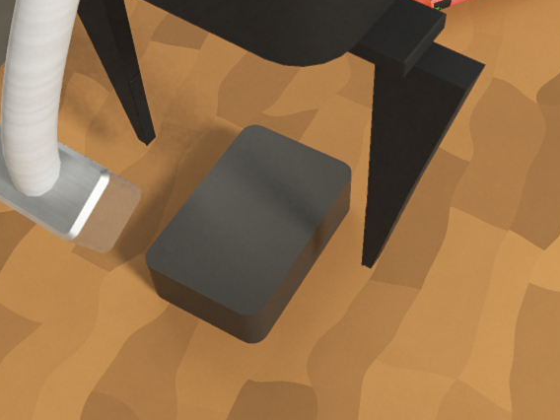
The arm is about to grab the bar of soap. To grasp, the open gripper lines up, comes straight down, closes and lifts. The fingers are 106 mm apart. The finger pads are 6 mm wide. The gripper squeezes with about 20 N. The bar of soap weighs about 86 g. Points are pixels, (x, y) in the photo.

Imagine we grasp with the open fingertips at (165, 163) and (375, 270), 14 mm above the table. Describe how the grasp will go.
It's held firmly, and lifts cleanly.
